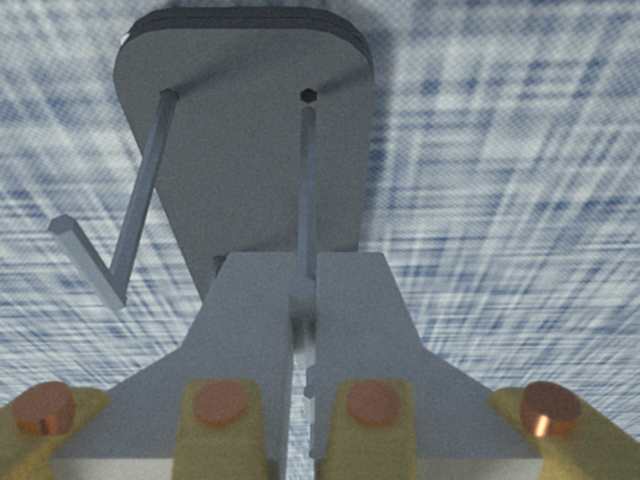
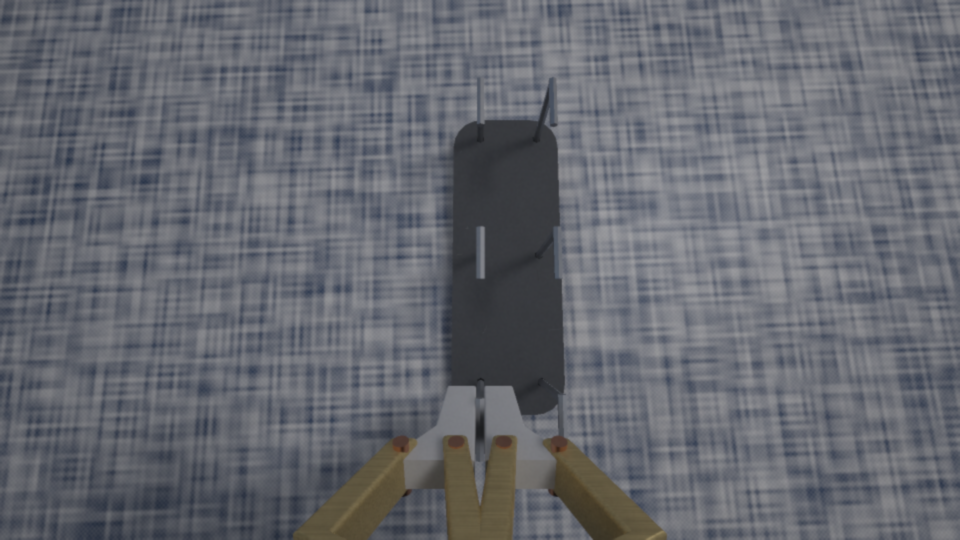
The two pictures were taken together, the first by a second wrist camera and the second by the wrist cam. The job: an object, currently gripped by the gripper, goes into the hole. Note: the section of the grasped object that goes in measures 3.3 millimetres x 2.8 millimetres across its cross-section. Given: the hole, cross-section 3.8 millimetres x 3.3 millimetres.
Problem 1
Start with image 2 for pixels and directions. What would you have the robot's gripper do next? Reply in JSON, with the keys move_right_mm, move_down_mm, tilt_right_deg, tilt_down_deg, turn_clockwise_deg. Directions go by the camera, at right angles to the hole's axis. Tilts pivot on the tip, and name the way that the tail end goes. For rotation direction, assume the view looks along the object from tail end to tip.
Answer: {"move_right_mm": 0.0, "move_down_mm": 0.1, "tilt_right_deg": 0, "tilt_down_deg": 0, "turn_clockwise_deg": 0}
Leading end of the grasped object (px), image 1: (308, 111)
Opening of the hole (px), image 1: (308, 96)
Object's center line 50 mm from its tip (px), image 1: (305, 354)
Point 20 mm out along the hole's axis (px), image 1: (307, 168)
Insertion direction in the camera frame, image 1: [0.00, -0.81, 0.58]
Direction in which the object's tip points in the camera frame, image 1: [-0.01, -0.81, 0.58]
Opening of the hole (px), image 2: (480, 382)
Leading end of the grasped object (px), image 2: (480, 383)
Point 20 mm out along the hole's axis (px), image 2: (480, 388)
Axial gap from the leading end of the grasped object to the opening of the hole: 4.6 mm
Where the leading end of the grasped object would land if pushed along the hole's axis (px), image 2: (480, 382)
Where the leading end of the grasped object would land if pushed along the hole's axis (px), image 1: (308, 96)
